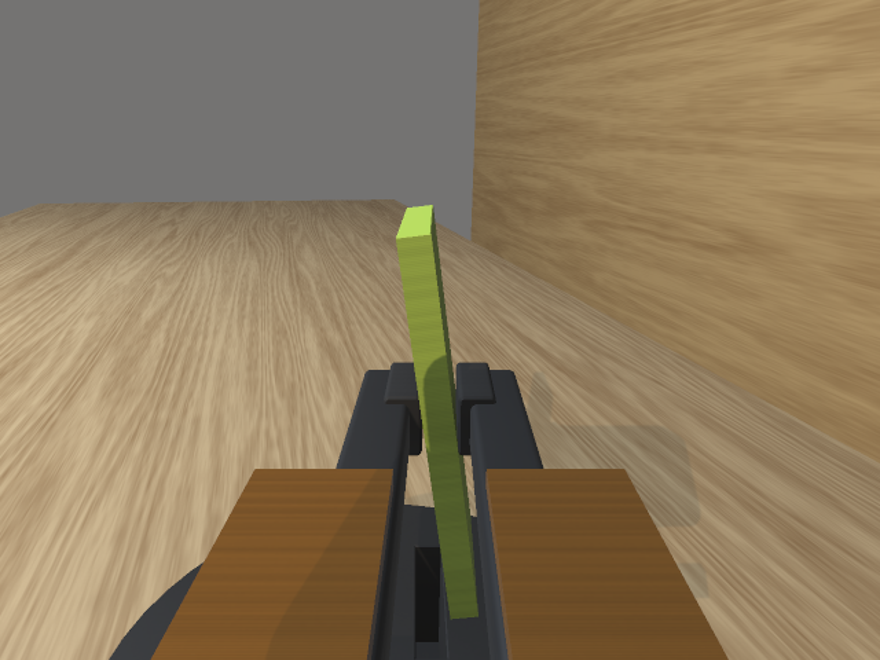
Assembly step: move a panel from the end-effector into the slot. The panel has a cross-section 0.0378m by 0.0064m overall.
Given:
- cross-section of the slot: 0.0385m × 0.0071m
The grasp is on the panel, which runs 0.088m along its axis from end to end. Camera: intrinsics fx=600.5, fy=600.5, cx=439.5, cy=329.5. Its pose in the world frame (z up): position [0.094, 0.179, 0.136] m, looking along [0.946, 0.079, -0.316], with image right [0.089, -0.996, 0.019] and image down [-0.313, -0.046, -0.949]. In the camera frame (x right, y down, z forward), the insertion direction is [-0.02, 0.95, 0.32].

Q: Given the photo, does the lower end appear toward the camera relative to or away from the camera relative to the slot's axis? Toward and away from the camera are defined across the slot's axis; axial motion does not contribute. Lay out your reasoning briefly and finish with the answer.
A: Lower end at (461, 560), slot at (429, 595)
Gap along the axis ≈ 9.0 mm
Pushed straight in, it lands at (460, 589)
Its miss has a component of 7.4 px away from the camera
Scale that way ≈ 2.82 px/mm
Offset = 7.4 / 2.82 = 2.6 mm
=> Away
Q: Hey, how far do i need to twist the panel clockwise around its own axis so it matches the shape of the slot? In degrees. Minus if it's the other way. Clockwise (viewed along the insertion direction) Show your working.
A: Across its lower end, its midline runs from (449, 561) to (474, 559)
Matched to the slot, that would run from (449, 562) to (474, 559)
So it's rolled about 2° clockwise
=> -2
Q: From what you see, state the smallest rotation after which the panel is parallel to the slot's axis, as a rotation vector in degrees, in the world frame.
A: [8, 2, 0]
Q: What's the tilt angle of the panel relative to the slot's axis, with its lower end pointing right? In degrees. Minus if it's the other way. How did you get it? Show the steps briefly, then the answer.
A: Lower end at (461, 560)
50 mm back along its center line: (438, 383)
If it were straight, that would be at (468, 380)
The difference has a component of 29.6 px left
At about 4.36 px/mm, that's 29.6 / 4.36 = 6.8 mm
Its top leans asin(6.8 / 50) = 8° that way, so its lower end points right
=> 8
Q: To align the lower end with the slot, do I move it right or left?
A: Left
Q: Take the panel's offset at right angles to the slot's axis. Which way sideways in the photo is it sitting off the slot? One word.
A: right
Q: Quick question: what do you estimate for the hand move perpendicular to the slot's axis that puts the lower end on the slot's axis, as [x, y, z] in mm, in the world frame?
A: [-3.1, 7.8, 0.0]
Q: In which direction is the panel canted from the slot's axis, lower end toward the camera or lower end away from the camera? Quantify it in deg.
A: Away, 1 degree
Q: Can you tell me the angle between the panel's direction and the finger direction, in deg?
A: 89 degrees
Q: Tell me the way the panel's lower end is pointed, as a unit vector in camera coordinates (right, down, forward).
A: [0.12, 0.94, 0.33]
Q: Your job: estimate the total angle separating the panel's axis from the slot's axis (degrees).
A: 8 degrees
